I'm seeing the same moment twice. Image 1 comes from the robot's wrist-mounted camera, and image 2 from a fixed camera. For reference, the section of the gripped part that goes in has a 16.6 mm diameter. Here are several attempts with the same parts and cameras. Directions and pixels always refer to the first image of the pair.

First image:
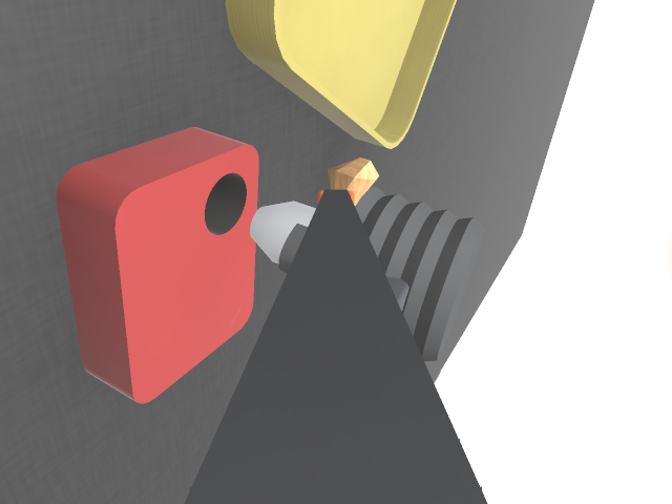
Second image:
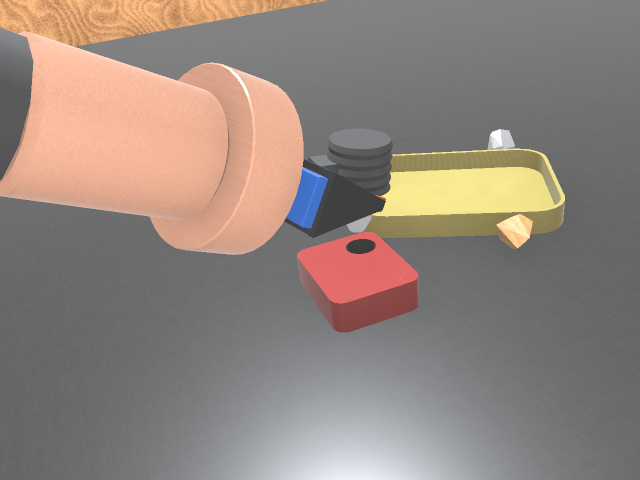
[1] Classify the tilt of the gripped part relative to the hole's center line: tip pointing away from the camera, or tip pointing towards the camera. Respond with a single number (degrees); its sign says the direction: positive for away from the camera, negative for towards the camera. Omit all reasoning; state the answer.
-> -6
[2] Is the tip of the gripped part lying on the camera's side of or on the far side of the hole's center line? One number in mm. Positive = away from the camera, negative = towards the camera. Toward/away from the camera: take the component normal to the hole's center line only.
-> -1.3
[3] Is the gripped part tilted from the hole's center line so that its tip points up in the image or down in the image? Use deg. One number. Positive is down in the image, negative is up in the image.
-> 2
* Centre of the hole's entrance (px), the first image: (226, 204)

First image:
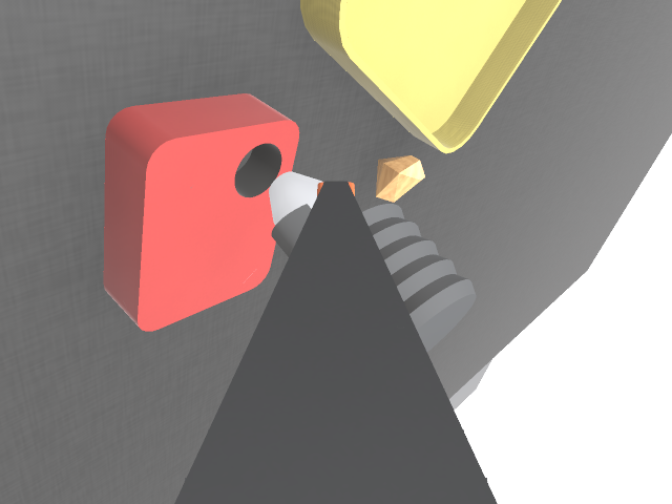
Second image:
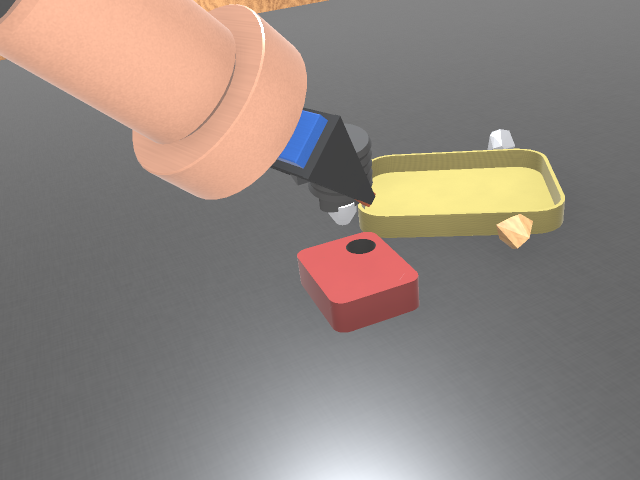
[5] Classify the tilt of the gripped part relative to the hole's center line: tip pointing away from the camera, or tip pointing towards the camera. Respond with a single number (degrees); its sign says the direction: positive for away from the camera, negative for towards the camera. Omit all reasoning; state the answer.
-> -5
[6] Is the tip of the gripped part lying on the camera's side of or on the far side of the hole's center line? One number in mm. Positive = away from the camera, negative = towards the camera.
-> -9.4
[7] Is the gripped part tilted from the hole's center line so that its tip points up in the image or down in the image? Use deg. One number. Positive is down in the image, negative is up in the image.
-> -12
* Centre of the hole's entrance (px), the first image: (258, 171)

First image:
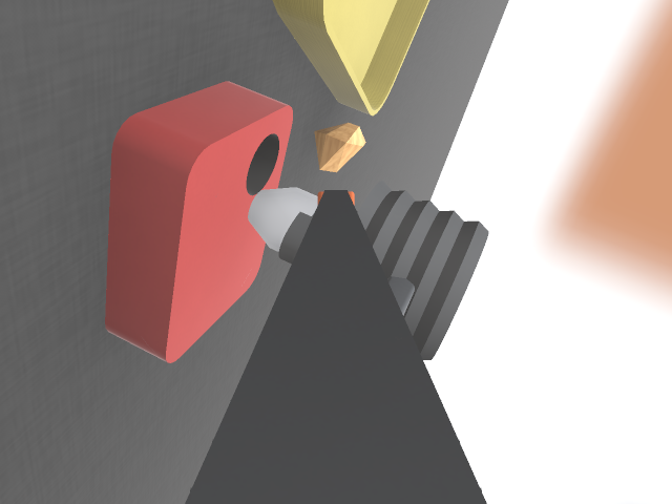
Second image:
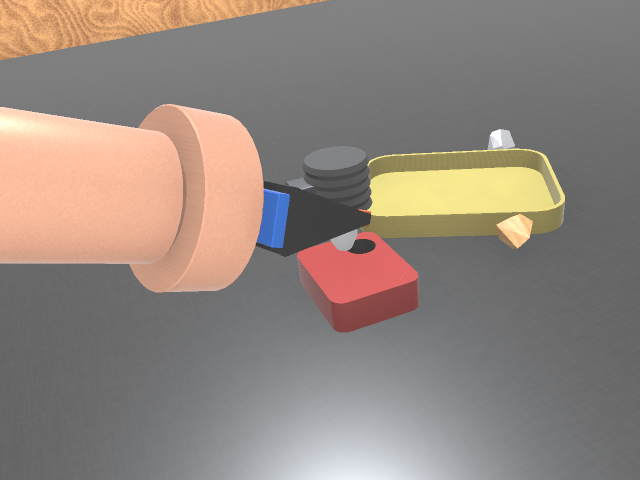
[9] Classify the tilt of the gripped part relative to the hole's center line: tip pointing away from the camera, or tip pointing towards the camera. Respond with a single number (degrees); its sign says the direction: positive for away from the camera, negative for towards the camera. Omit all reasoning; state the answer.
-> 0
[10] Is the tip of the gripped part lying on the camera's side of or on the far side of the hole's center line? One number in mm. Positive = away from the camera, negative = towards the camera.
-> -8.1
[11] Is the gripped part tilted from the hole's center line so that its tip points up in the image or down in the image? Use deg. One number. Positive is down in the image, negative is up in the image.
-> 0
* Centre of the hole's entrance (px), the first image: (263, 165)

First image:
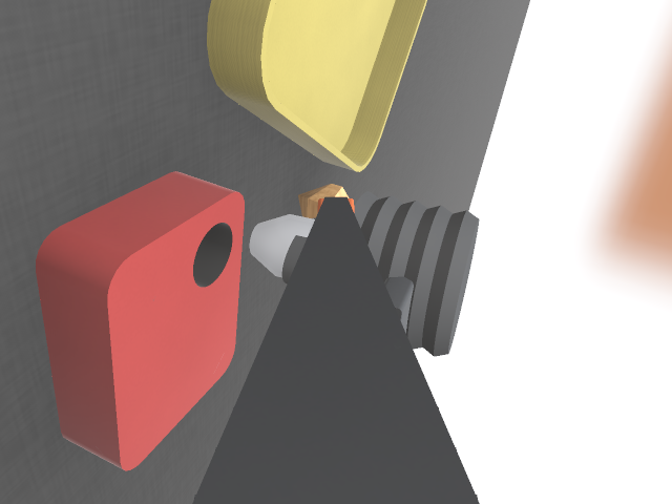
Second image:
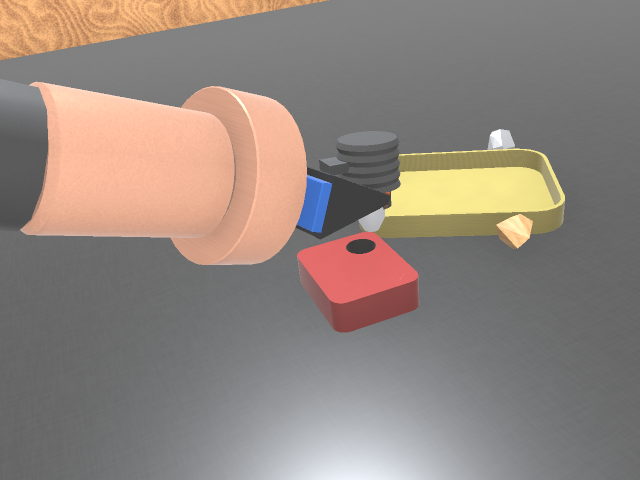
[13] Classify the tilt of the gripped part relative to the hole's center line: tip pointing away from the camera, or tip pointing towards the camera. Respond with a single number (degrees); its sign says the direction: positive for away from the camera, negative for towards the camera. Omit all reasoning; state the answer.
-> 0
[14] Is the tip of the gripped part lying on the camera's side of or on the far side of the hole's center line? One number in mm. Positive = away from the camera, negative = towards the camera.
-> 5.5
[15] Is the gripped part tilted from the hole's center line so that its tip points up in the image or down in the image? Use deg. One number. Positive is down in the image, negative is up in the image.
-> 7
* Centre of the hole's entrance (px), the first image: (213, 255)
